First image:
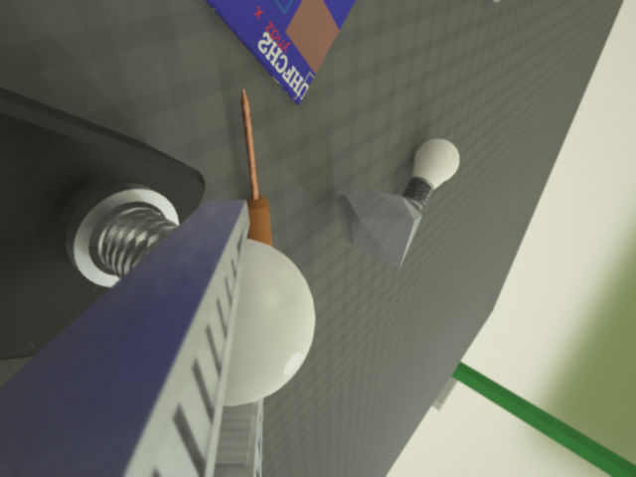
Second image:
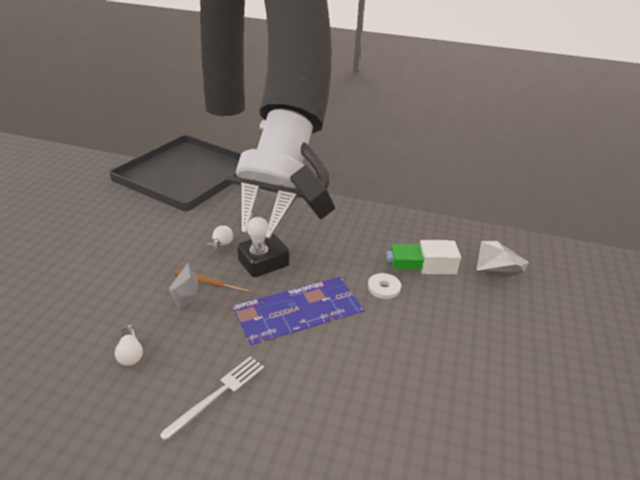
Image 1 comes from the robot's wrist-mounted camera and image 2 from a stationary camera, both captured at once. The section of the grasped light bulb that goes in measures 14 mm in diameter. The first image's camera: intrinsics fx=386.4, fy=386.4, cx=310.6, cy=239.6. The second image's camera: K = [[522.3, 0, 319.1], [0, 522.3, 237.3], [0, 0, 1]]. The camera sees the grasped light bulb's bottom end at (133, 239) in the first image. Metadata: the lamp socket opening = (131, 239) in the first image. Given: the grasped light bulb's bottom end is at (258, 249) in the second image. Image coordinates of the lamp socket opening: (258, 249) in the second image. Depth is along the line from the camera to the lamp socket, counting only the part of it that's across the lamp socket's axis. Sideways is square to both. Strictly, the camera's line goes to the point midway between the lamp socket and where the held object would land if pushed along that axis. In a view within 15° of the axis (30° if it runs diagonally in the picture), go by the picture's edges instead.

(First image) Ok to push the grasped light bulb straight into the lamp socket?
Yes. It's lined up and straight, so guide it straight in.
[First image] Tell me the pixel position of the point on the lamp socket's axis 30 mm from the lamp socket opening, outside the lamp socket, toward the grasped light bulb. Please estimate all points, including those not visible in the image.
(234, 320)
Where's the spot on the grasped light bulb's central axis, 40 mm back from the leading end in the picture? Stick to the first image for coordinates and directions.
(285, 358)
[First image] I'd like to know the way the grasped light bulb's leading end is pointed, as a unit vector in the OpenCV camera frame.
[-0.76, -0.41, 0.51]
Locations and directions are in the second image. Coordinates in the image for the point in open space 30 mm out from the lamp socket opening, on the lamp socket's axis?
(258, 227)
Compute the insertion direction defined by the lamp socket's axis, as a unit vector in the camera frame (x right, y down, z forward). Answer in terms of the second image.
[-0.04, 0.81, 0.58]
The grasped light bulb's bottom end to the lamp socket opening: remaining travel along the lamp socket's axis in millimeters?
0.2 mm
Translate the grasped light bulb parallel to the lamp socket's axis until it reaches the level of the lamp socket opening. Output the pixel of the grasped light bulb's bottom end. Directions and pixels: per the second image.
(258, 249)
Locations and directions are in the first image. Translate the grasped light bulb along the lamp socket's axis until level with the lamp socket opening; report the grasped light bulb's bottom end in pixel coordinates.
(133, 238)
